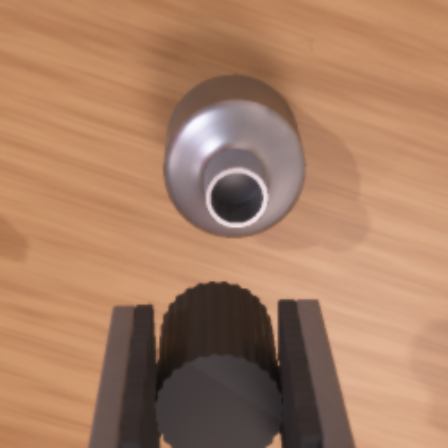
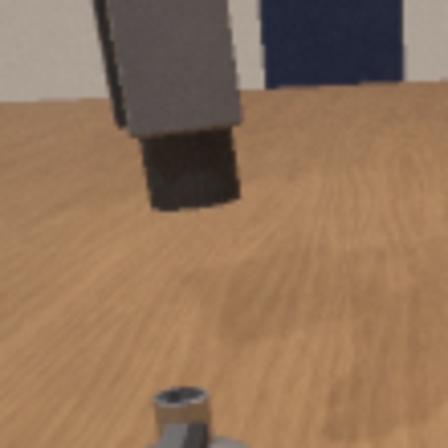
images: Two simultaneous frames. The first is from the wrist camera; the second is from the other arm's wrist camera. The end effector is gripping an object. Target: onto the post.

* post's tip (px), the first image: [236, 198]
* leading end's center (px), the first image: [216, 333]
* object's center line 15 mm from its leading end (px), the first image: [218, 381]
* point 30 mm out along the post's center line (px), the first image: [242, 270]
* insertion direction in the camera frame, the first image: [-0.01, -0.52, 0.85]
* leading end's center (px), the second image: [196, 201]
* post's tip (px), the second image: [180, 394]
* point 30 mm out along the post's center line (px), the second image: [160, 238]
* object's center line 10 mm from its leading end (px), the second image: [187, 143]
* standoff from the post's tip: 36.5 mm
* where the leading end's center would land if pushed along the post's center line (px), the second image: [218, 396]
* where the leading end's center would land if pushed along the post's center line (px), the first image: [213, 236]
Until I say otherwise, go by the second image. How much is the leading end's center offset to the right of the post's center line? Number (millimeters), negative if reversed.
+7.3
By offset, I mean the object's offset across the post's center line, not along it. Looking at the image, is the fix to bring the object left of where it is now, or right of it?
The fix is to bring it left.
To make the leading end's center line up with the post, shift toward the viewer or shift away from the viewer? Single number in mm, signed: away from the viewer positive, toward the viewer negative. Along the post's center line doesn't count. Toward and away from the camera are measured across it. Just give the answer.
+3.1
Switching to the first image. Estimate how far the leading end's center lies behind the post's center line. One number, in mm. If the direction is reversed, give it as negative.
+6.7
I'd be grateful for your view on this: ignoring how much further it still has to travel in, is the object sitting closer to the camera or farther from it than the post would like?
farther
